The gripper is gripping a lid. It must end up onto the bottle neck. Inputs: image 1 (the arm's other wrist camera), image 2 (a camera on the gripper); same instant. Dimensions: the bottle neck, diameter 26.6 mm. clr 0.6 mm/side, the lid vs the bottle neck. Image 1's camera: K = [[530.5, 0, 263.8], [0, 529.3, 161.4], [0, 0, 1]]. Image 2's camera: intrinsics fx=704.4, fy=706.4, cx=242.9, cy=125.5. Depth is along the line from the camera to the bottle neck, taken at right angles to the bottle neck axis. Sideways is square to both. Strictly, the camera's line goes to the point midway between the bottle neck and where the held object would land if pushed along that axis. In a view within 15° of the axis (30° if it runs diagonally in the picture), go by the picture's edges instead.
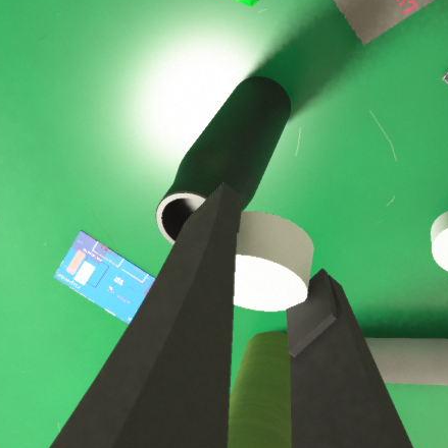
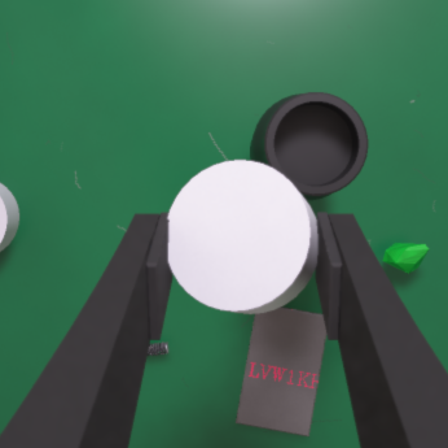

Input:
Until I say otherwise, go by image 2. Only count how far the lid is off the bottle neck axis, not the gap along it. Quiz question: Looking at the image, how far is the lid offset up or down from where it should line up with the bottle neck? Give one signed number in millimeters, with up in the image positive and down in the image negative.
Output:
-23.8 mm
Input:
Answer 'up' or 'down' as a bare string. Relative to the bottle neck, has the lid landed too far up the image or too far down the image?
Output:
down
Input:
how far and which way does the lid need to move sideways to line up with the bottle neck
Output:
16.7 mm right
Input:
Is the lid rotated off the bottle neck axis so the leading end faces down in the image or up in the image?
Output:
down
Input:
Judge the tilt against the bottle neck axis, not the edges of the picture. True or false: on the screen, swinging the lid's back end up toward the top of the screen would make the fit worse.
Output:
True
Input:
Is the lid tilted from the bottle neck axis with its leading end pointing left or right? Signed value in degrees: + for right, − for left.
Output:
14
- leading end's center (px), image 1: [262, 241]
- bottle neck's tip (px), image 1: [190, 224]
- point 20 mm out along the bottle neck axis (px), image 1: [169, 260]
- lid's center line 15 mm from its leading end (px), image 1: [252, 284]
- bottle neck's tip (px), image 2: [316, 143]
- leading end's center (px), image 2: [251, 242]
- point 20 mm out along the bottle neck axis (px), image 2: [325, 140]
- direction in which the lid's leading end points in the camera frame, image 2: [0.24, 0.29, 0.93]
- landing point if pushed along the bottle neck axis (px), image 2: [251, 237]
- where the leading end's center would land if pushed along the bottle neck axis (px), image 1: [270, 219]
